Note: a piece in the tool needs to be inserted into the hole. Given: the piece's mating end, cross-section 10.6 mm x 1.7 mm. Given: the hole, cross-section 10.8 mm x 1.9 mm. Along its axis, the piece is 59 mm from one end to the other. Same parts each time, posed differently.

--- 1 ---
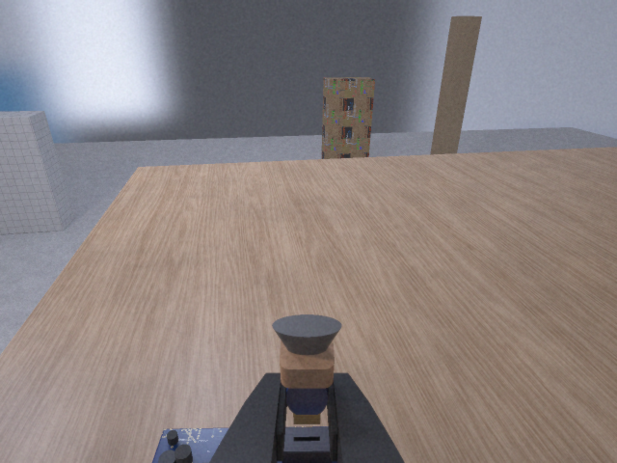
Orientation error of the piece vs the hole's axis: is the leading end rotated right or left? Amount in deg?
0°
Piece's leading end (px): [306, 422]
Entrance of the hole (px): [306, 438]
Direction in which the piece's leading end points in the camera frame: [0.00, 0.81, 0.59]
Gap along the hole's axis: 10 mm

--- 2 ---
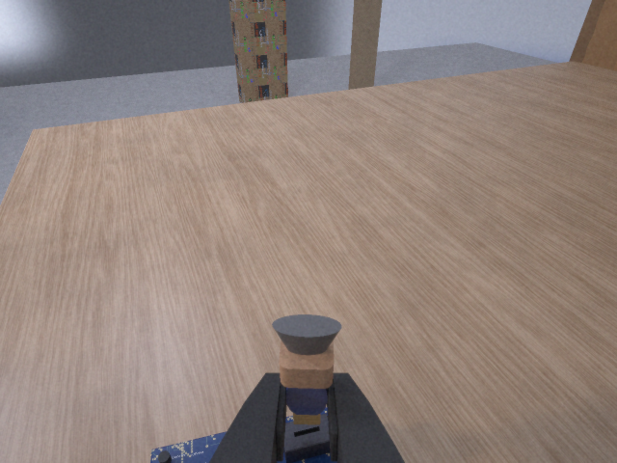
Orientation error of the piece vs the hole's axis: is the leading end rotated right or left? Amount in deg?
0°
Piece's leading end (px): [306, 422]
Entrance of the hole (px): [307, 431]
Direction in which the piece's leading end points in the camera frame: [0.00, 0.81, 0.59]
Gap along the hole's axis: 7 mm

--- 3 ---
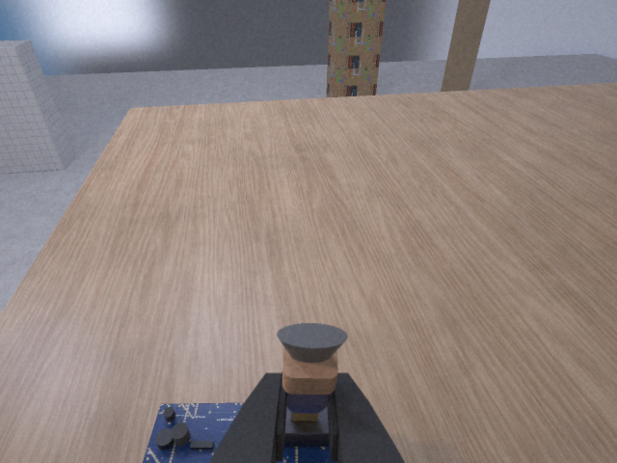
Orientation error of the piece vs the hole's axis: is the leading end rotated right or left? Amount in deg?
Left, 3°
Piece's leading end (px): [304, 419]
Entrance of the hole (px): [304, 419]
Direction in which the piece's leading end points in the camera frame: [-0.05, 0.76, 0.65]
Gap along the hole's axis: 0 mm

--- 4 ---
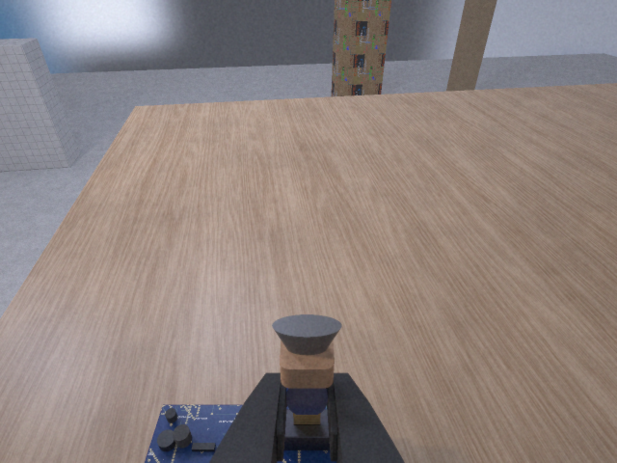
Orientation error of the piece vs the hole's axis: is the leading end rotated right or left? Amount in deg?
0°
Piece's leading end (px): [306, 422]
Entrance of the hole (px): [306, 422]
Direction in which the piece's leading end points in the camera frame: [0.00, 0.81, 0.59]
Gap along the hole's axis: 0 mm

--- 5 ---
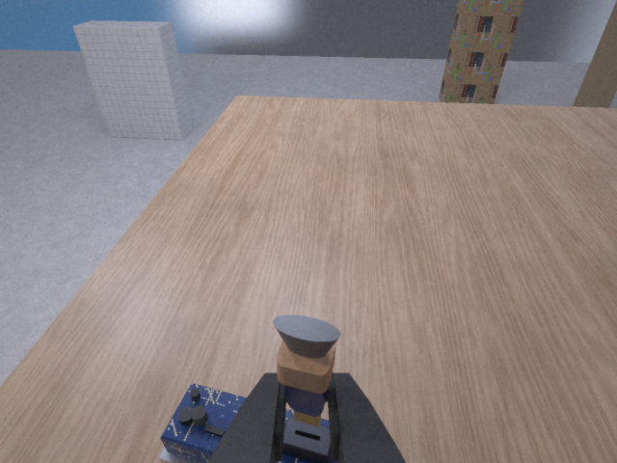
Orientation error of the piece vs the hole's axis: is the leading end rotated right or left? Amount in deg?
0°
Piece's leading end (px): [307, 421]
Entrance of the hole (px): [307, 435]
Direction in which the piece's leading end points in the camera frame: [0.01, 0.80, 0.61]
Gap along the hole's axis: 11 mm

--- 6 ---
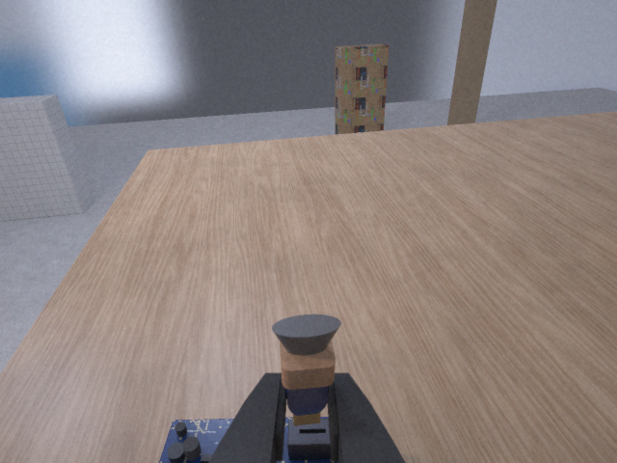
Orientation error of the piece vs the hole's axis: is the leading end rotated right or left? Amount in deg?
Left, 2°
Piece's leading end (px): [306, 422]
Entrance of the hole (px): [312, 431]
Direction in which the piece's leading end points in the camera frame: [0.00, 0.81, 0.59]
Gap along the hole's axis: 7 mm

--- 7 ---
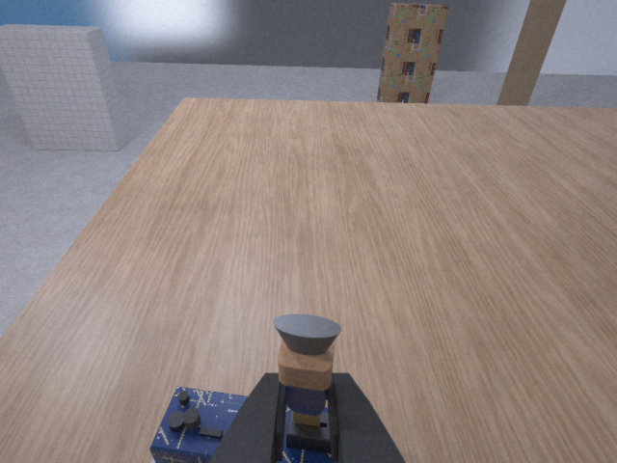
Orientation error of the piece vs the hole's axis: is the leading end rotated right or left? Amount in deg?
Right, 2°
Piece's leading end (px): [306, 422]
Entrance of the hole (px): [313, 423]
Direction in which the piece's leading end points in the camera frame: [0.00, 0.81, 0.59]
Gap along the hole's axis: 0 mm

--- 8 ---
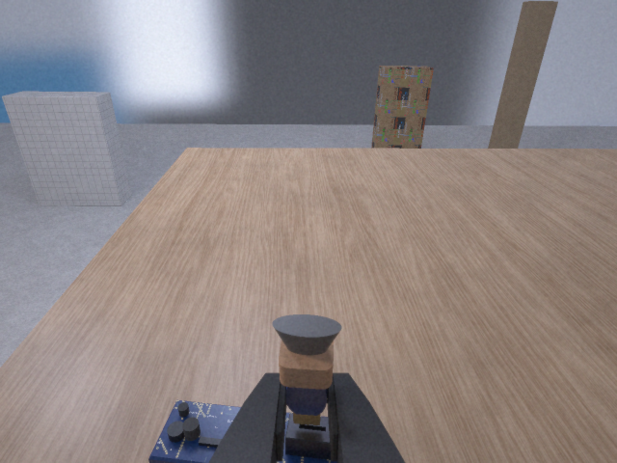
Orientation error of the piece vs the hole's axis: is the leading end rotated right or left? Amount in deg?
Right, 1°
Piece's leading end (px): [306, 422]
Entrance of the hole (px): [312, 427]
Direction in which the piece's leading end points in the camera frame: [0.00, 0.81, 0.59]
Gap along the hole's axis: 3 mm
